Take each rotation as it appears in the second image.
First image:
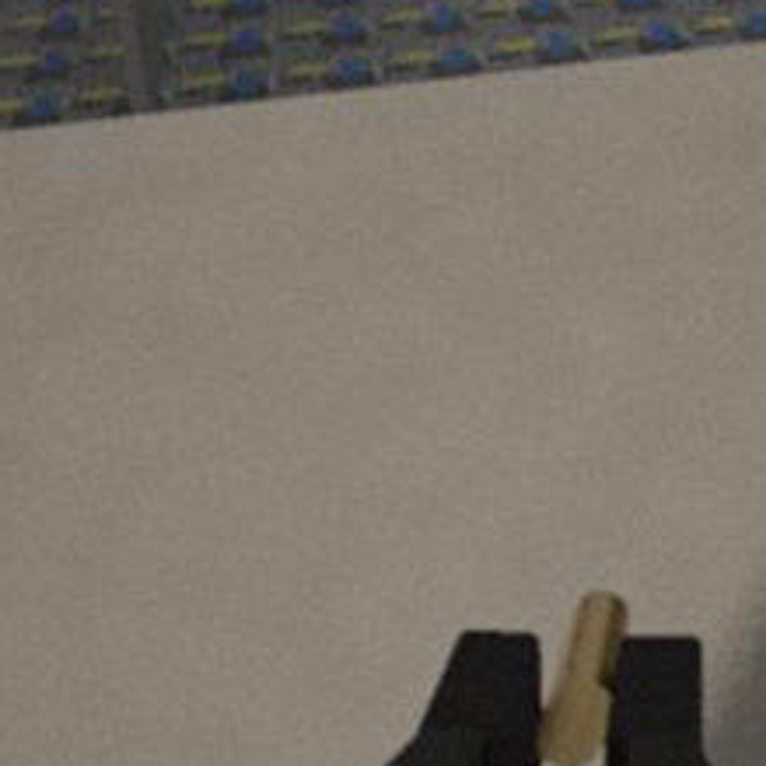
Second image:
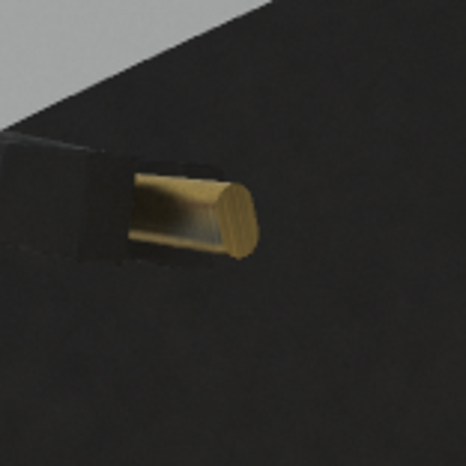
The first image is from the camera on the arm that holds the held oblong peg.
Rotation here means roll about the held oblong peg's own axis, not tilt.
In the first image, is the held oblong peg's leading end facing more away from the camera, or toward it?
Away

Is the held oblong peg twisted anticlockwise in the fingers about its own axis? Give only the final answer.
Yes

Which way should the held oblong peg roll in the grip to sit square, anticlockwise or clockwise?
Clockwise
